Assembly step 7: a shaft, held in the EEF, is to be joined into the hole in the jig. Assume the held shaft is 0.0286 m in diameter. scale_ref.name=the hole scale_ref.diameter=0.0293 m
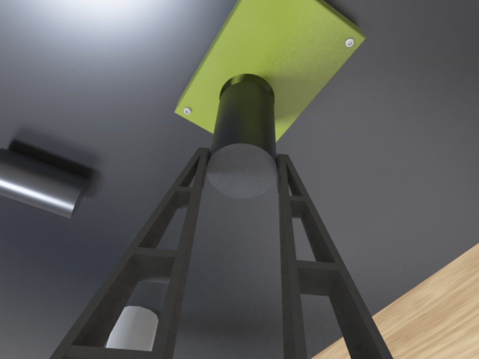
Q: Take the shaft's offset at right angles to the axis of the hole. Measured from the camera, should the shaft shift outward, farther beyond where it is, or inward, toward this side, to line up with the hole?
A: Inward
